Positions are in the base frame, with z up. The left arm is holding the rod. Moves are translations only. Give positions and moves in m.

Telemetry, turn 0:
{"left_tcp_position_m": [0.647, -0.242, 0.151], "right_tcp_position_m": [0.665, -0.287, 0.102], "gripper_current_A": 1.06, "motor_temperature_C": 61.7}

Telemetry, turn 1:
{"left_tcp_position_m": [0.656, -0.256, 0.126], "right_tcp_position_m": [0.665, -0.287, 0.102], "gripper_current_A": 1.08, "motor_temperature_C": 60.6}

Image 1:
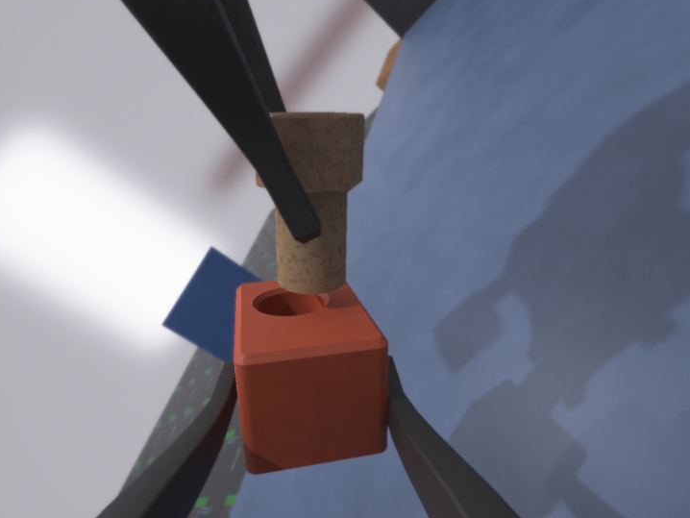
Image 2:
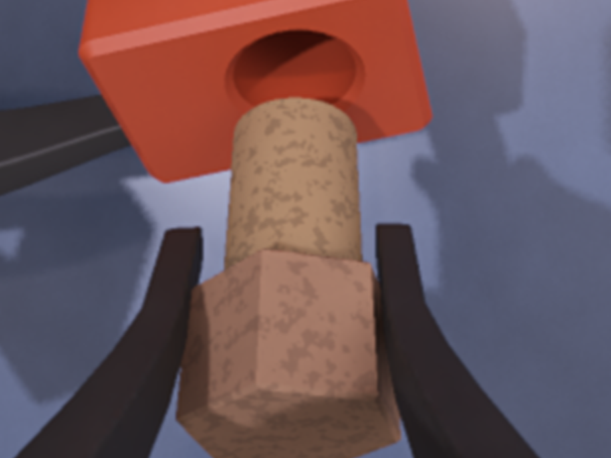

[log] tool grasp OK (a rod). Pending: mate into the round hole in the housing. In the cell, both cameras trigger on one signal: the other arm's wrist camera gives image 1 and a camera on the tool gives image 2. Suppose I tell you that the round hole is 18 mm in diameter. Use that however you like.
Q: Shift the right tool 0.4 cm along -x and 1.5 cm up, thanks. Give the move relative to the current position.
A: [-0.004, 0.000, 0.015]
